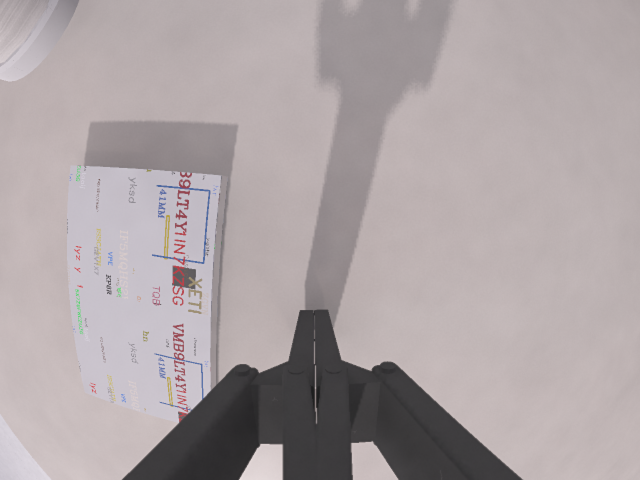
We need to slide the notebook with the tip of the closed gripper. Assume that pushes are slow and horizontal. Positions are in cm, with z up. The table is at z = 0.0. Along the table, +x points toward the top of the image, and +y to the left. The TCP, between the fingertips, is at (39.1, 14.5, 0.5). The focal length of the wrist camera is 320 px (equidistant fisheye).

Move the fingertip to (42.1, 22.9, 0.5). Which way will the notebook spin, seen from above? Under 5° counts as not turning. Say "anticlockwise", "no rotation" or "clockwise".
anticlockwise

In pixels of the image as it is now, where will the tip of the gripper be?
(135, 266)

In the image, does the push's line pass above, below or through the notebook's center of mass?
Above it

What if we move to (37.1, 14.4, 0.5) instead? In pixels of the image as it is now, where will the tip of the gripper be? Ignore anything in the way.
(316, 371)

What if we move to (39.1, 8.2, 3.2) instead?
(470, 352)

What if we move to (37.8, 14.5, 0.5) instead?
(314, 358)

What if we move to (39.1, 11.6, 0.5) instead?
(376, 331)
